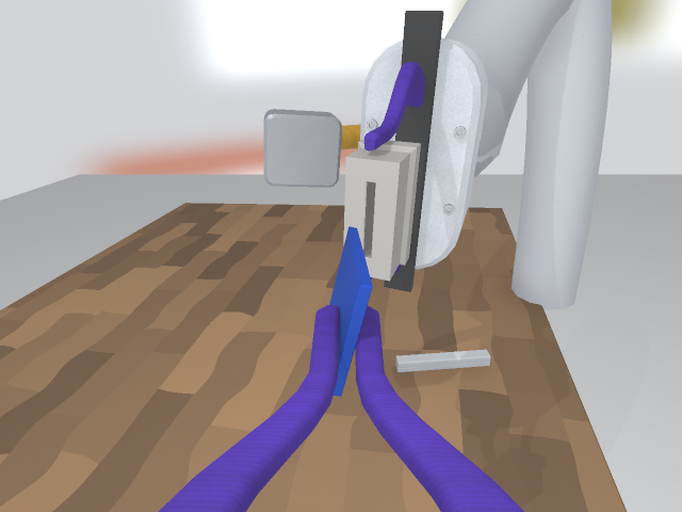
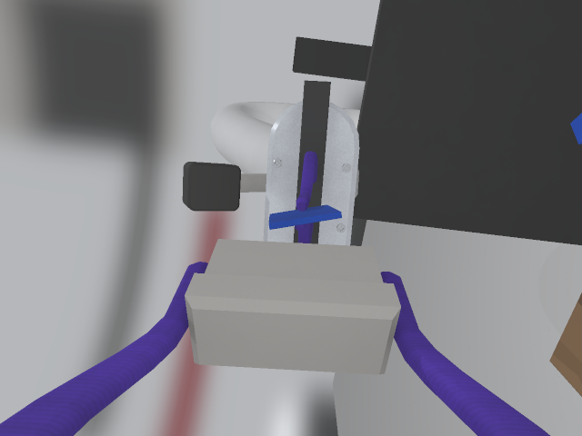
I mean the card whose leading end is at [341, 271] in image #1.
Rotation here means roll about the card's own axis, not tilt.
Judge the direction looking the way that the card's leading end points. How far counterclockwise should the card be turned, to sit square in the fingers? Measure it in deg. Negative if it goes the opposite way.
13
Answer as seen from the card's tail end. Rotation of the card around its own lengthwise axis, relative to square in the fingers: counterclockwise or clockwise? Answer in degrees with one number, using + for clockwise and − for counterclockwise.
13
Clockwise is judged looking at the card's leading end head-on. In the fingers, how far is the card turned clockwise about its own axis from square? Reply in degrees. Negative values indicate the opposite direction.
-13
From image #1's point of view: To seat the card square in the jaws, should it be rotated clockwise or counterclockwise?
Counterclockwise
